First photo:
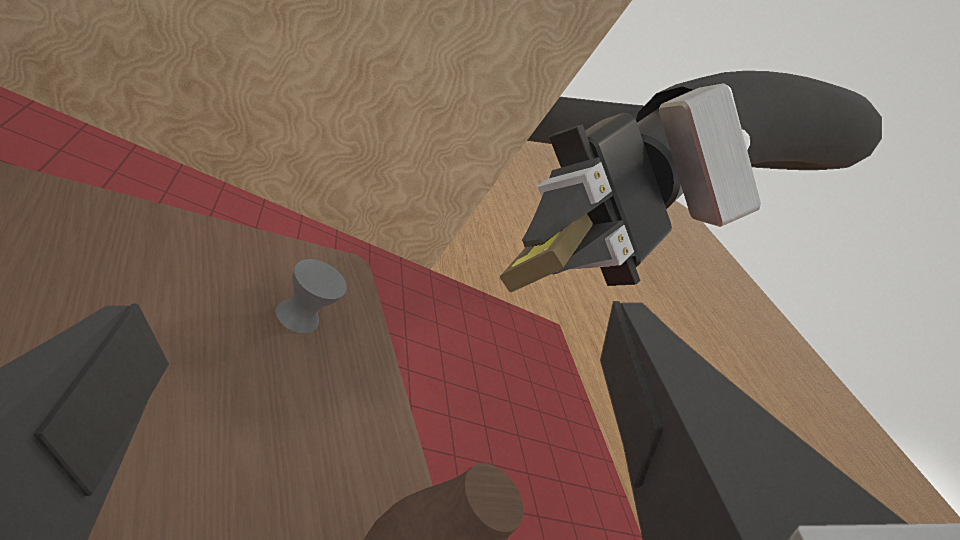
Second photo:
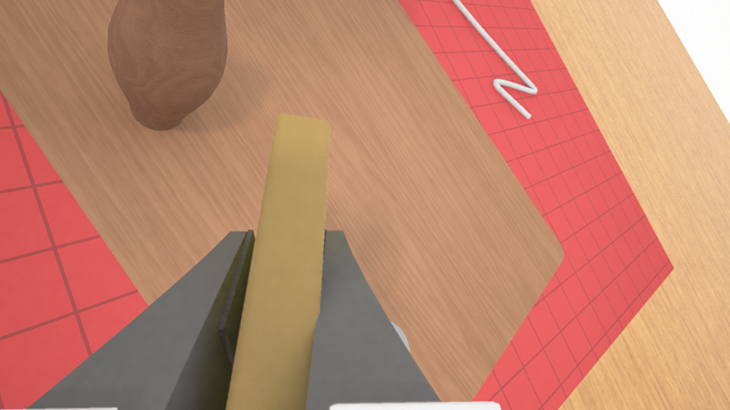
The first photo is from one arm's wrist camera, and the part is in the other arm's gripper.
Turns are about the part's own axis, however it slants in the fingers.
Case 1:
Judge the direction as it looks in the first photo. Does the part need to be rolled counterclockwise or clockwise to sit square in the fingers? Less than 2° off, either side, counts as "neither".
Clockwise

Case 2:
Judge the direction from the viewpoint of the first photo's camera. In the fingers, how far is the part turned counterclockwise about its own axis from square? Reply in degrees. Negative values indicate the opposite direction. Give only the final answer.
+11

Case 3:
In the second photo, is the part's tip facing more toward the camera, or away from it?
Away

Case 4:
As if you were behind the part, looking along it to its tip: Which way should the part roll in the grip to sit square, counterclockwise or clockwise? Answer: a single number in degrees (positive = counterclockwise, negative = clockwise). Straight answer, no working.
+11
